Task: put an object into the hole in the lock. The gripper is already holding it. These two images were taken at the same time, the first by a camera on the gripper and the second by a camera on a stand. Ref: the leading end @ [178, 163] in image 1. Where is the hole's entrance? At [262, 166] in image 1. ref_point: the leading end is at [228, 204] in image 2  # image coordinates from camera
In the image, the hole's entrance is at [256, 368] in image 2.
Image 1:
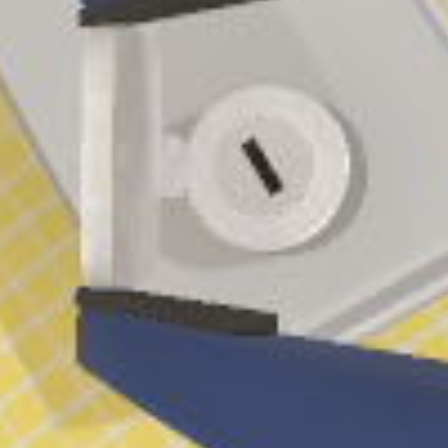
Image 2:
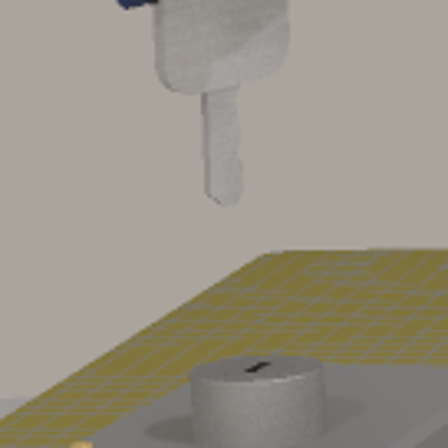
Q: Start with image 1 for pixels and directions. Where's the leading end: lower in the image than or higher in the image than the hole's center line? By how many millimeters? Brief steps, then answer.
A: Leading end at [178, 163], hole at [262, 166]
Gap along the axis ≈ 30.3 mm
Pushed straight in, it lands at [246, 183]
Its miss has a component of 20.7 px down in the image
Scale that way ≈ 6.85 px/mm
Offset = 20.7 / 6.85 = 3.0 mm
So: Lower, 3.0 mm
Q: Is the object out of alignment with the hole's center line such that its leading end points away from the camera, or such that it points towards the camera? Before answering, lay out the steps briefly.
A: If it were straight, the object would be seen about 20° from end-on
It's seen about 9° from end-on
Its back end leans 20 - 9 = 11° towards the camera, so its leading end points away from the camera
So: Away
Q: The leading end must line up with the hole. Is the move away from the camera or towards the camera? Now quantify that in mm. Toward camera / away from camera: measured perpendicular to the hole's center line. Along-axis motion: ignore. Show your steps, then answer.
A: Image 1: leading end at [178, 163], hole at [262, 166]
Image 2: leading end at [228, 204], hole at [256, 368]
Let g be the gap along the axis, d the offset away from image 1's camera, and s the offset downward in image 1
s ≈ 3.0 mm
In image 1 it looks 10.1 mm out along the axis: 0.29 g + 0.96 d - 0.02 s = 10.1
In image 2 it looks 29.8 mm out along the axis: 0.98 g + 0.19 d - 0.06 s = 29.8
Solving: g = 30.3 mm, d = 1.4 mm
So: Towards, 1.4 mm
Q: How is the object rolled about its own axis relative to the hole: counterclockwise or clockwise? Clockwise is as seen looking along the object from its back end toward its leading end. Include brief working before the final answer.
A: Across its leading end, its midline runs from [178, 173] to [179, 153]
Matched to the hole, that would run from [184, 171] to [173, 154]
So it's rolled about 33° clockwise
So: Clockwise
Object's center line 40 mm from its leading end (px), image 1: [116, 158]
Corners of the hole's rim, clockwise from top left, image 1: [240, 145], [254, 136], [285, 188], [271, 197]
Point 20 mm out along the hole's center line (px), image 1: [220, 152]
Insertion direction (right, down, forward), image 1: [0.49, 0.09, 0.87]
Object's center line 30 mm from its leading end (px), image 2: [222, 43]
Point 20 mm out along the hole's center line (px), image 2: [249, 260]
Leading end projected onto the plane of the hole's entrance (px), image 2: [238, 368]
